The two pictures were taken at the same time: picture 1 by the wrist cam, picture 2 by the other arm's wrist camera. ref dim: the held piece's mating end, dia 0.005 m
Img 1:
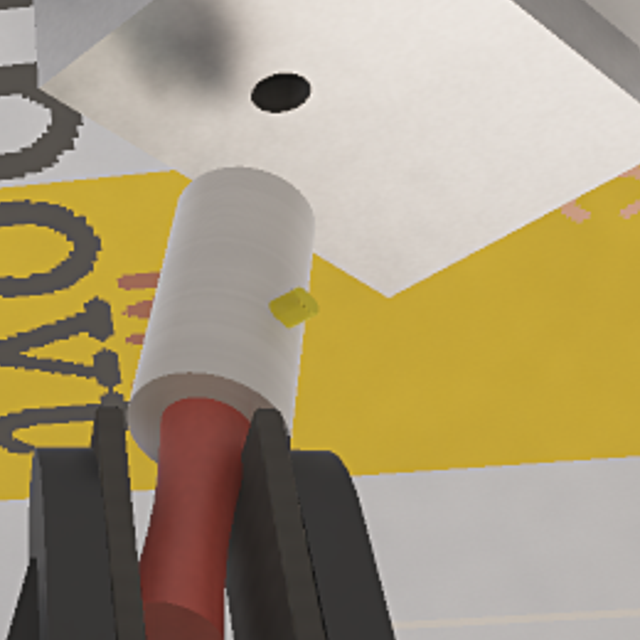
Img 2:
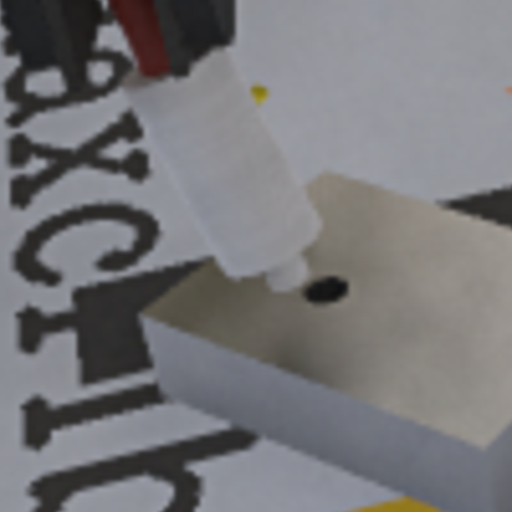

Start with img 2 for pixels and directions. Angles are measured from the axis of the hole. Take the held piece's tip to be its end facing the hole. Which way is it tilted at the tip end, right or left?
right
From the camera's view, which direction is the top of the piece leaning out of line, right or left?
Left
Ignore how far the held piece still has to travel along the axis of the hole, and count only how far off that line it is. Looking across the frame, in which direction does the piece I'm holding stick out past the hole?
To the left.
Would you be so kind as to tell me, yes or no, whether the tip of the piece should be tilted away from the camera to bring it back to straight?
Yes
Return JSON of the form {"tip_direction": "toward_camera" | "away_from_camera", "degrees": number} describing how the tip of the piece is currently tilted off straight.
{"tip_direction": "toward_camera", "degrees": 13}
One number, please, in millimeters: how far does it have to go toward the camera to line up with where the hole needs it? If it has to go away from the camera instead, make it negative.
-5.7 mm
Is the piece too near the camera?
Yes
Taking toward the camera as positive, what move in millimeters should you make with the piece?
-5.7 mm
